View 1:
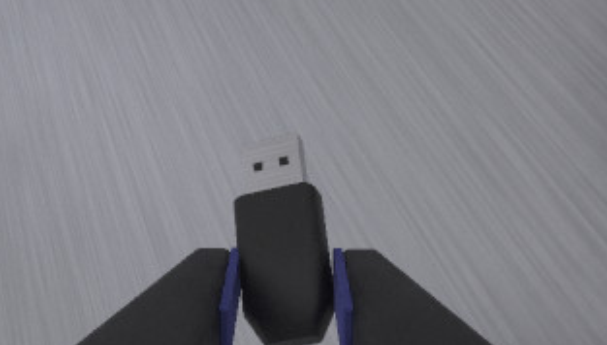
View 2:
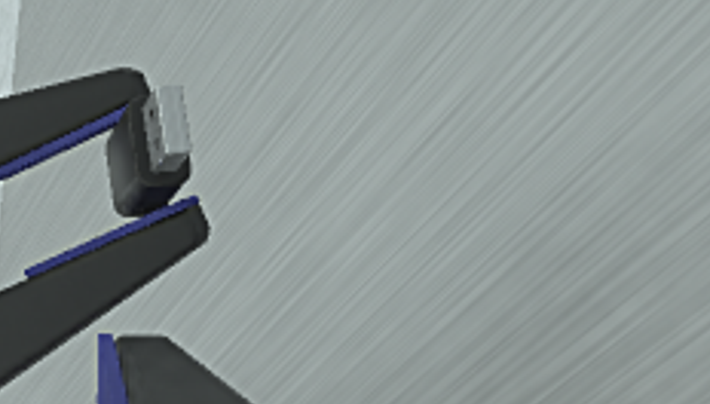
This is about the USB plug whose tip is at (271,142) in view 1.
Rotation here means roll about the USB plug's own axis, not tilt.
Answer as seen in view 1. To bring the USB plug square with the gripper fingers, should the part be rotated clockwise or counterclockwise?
clockwise
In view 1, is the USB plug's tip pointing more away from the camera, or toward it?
away
